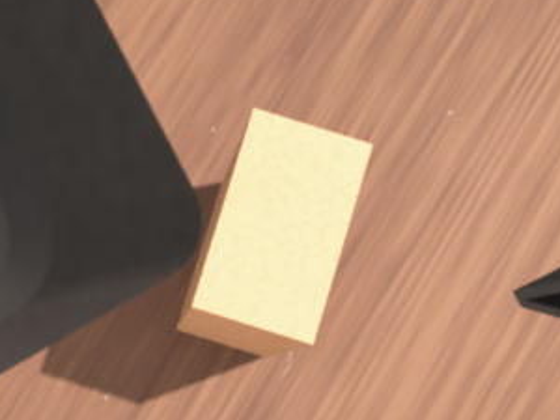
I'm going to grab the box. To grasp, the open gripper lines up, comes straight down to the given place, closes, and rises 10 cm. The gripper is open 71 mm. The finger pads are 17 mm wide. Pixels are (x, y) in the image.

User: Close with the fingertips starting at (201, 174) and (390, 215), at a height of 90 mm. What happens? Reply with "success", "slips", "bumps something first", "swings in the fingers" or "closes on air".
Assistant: success
